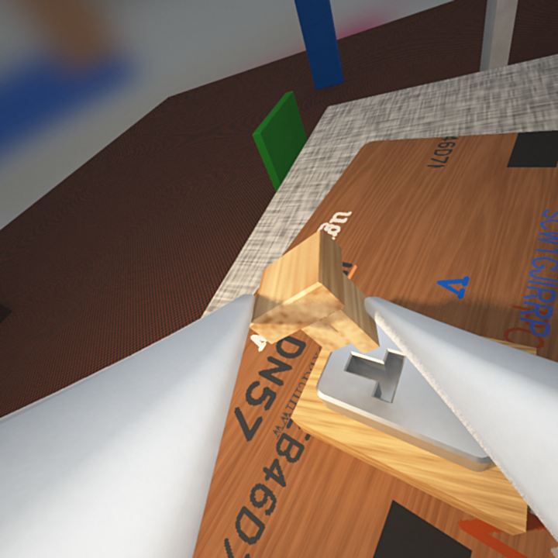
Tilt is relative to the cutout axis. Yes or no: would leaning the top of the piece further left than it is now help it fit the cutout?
no
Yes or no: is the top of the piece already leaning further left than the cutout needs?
yes
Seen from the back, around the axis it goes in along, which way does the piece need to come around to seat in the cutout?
Clockwise
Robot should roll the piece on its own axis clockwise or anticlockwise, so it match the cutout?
clockwise
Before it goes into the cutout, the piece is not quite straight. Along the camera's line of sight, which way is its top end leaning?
Away from the camera
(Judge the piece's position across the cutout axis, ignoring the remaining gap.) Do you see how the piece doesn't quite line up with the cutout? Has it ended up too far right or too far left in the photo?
It's ended up too far left.
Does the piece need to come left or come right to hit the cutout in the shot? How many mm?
Right, 3.9 mm
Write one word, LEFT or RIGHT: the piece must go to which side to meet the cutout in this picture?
RIGHT
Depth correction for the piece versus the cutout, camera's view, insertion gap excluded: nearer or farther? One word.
nearer
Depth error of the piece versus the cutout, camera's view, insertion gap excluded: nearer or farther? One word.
farther
